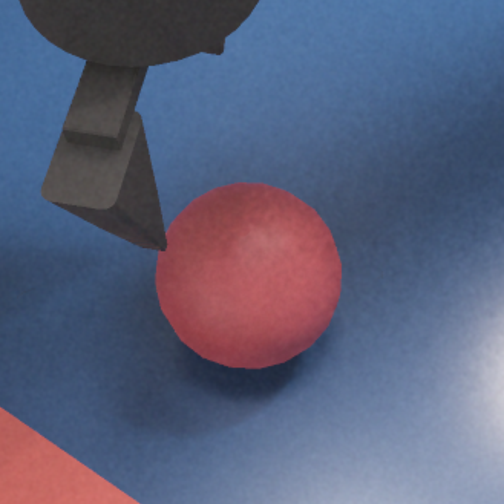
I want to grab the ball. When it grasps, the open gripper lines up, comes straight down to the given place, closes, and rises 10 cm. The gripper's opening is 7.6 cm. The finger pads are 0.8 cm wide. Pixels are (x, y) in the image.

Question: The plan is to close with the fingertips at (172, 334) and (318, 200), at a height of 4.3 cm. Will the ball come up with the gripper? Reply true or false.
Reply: true
